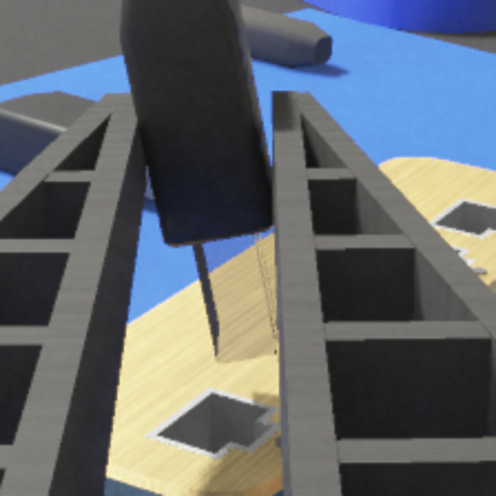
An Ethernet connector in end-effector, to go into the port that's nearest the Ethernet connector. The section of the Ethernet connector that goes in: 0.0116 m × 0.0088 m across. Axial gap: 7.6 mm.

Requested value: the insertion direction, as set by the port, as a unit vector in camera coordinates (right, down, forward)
[-0.07, 0.94, 0.33]
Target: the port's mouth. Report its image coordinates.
(213, 422)
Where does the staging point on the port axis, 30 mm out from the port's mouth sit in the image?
(230, 164)
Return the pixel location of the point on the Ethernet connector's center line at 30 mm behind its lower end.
(195, 82)
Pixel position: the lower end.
(247, 340)
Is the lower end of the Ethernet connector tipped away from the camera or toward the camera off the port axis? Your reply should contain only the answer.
toward
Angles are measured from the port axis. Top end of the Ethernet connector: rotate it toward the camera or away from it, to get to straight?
Toward
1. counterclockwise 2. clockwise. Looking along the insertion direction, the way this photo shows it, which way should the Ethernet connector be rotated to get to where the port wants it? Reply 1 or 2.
2
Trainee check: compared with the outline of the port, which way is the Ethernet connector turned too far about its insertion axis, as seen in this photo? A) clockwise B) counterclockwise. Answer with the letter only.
B
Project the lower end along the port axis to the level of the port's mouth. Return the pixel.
(243, 401)
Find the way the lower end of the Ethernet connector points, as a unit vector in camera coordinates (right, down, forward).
[0.18, 0.94, 0.29]
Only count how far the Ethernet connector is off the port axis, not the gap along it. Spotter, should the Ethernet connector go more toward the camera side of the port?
Yes
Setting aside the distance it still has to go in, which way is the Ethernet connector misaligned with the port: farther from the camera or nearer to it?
Farther
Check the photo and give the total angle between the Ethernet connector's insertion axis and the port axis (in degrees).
15°
